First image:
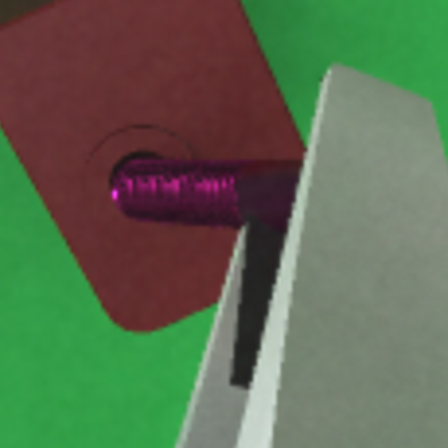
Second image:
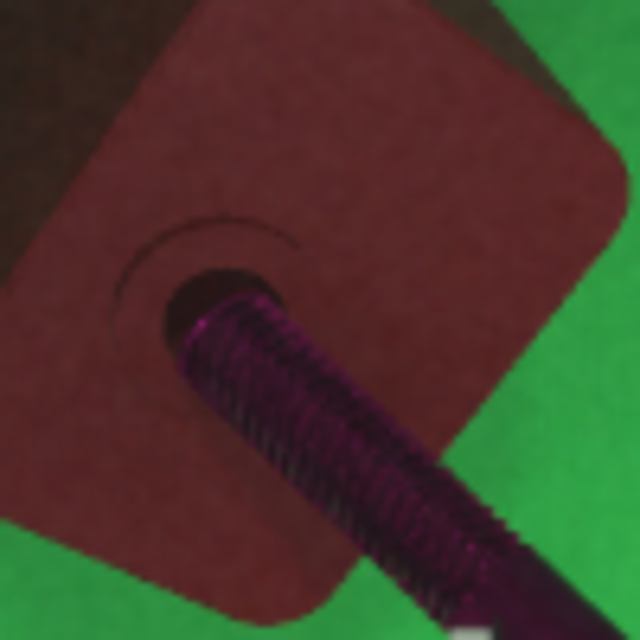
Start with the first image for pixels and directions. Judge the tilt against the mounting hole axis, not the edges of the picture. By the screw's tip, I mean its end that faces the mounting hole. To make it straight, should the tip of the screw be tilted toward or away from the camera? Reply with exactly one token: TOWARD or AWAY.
TOWARD
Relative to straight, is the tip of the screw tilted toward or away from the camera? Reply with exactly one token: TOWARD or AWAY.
AWAY
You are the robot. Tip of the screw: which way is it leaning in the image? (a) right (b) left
b
